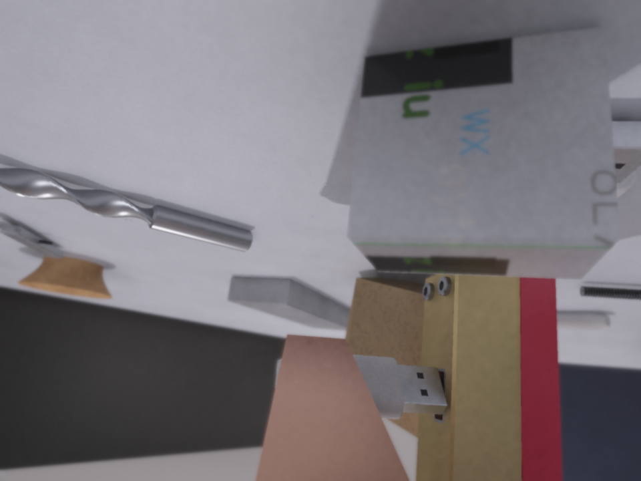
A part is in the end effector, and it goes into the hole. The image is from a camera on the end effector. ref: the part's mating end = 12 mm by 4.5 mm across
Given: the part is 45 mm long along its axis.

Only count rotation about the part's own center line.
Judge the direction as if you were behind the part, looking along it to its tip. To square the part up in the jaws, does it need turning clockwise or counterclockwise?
counterclockwise
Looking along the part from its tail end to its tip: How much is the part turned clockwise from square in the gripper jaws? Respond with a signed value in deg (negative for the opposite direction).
7
